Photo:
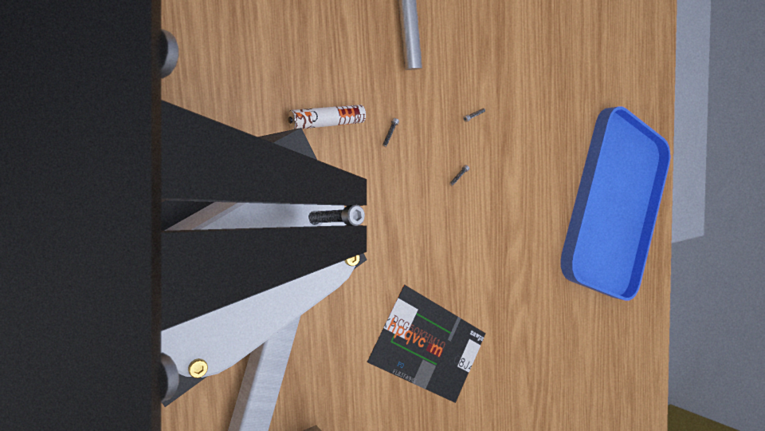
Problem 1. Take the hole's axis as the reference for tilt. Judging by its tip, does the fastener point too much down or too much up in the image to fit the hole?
down
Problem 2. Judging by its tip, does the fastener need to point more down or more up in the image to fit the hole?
up
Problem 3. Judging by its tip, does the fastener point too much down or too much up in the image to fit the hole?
down
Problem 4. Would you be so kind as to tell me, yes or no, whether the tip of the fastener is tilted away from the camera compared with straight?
No
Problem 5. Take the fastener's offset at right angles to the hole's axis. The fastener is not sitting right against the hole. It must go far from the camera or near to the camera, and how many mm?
Far from the camera, by 4.1 mm.
